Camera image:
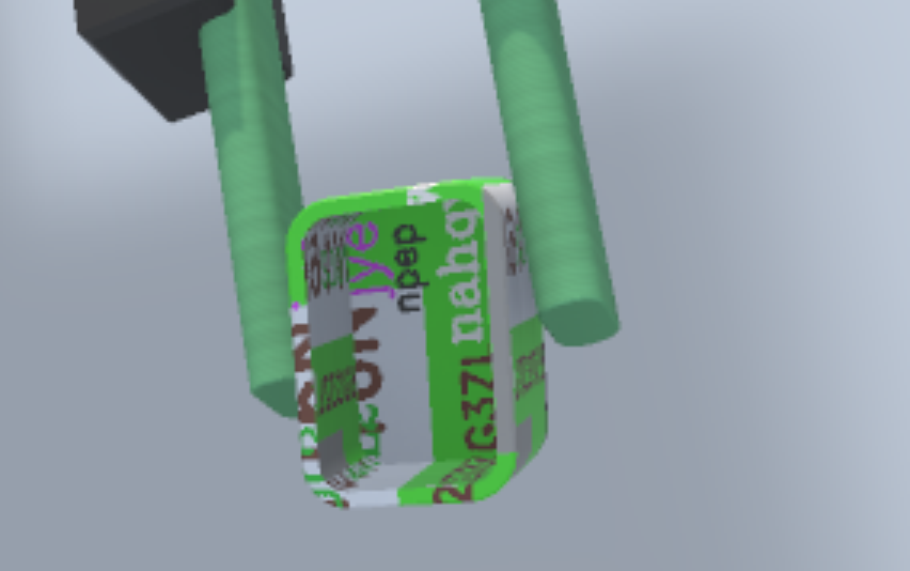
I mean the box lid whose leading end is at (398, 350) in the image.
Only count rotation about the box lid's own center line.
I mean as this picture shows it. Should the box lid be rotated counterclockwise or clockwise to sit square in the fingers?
counterclockwise
